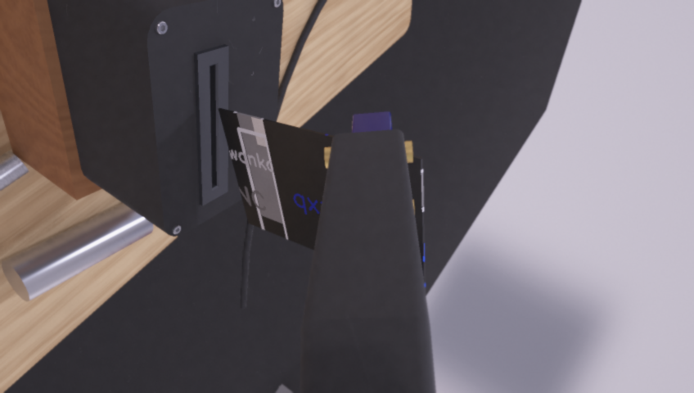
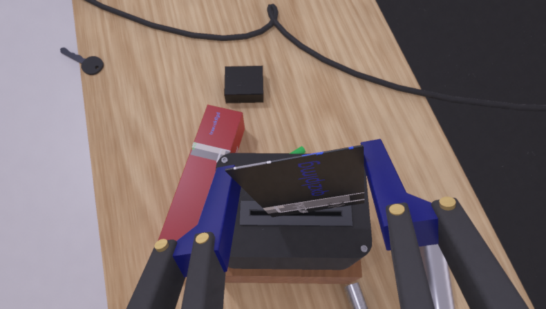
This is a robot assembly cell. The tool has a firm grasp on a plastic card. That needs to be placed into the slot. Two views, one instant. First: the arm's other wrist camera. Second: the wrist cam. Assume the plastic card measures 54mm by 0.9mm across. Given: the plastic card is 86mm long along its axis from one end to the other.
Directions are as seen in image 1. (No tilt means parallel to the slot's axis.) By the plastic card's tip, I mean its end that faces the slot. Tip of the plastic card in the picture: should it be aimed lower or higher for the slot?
higher
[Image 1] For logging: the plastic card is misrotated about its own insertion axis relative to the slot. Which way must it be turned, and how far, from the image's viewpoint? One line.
clockwise 6 degrees
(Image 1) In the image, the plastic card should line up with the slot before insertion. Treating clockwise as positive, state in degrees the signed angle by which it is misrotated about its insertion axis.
-6°
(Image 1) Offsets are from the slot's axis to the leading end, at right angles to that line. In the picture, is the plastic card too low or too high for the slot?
It's too low in the picture.
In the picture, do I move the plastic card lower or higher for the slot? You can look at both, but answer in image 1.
Move it higher in the picture.
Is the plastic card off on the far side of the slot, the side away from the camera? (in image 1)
Yes
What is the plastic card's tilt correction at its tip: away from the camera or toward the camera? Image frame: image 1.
The tip needs 10° toward the camera.
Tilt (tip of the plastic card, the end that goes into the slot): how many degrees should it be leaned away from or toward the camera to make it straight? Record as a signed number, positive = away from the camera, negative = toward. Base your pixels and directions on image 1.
-10°
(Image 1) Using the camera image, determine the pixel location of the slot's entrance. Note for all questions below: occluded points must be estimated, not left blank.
(214,131)
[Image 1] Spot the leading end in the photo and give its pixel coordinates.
(234,169)
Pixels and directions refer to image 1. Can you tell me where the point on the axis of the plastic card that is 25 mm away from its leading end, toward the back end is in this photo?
(280,184)
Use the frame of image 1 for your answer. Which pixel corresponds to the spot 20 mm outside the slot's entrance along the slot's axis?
(251,151)
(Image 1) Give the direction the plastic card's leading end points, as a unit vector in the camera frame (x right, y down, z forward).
[-0.80, -0.26, 0.54]
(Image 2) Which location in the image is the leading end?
(317,209)
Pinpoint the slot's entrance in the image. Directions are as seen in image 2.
(295,213)
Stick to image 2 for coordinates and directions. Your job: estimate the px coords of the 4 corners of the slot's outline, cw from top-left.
(250,210), (341,211), (341,215), (250,214)
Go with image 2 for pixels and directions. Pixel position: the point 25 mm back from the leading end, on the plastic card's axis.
(311,198)
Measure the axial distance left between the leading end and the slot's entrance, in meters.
0.0127
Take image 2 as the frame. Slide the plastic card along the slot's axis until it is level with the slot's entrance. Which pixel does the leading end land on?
(315,215)
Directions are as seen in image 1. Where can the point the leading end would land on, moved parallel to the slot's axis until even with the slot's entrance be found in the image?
(212,156)
